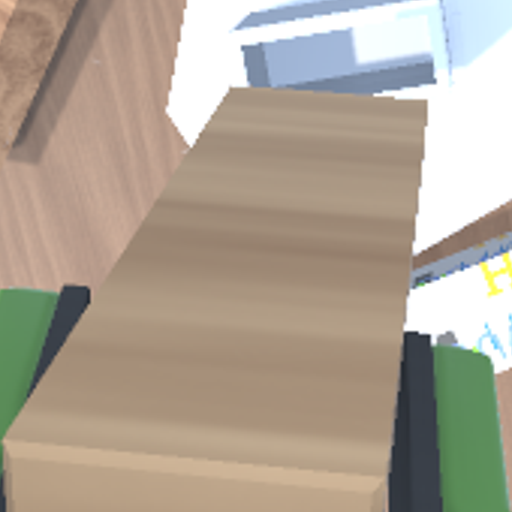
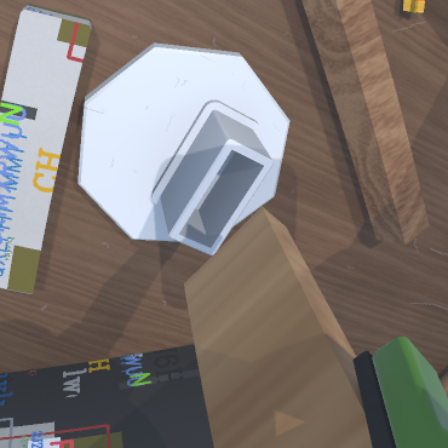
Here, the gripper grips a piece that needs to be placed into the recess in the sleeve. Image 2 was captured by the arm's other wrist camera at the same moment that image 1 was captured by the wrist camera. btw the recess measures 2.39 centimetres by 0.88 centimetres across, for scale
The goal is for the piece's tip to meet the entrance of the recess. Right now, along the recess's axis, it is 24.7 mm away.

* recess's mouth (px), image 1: (338, 64)
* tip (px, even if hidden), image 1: (328, 120)
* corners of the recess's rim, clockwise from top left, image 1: (240, 45), (426, 14), (436, 83), (253, 113)
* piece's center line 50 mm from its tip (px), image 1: (264, 300)
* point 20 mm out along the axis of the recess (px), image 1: (326, 92)
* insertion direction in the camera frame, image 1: [0.10, -0.34, 0.93]
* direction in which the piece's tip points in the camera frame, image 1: [0.12, -0.42, 0.90]
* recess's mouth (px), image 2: (221, 200)
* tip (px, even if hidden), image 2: (234, 254)
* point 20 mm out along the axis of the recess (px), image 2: (239, 245)
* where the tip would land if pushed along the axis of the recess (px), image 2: (211, 197)
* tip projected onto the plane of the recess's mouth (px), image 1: (343, 82)
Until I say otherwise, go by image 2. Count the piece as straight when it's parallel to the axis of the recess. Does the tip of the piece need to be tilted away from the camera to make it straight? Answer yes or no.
no
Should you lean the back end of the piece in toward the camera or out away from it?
away
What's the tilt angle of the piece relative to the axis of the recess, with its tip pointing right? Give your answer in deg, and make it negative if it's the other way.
1
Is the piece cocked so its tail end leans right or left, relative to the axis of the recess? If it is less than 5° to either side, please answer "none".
none
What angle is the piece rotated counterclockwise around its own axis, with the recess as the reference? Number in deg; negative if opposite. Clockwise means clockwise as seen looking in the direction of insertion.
-13
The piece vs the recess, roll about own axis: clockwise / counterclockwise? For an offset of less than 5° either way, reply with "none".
clockwise
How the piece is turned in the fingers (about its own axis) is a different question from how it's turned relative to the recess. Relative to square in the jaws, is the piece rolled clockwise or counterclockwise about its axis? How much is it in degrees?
counterclockwise, 6°
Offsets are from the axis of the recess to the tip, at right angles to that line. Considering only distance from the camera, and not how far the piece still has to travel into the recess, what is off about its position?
It is too close to the camera
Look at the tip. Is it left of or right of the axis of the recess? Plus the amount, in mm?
left, 2 mm
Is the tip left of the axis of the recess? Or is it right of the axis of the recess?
left
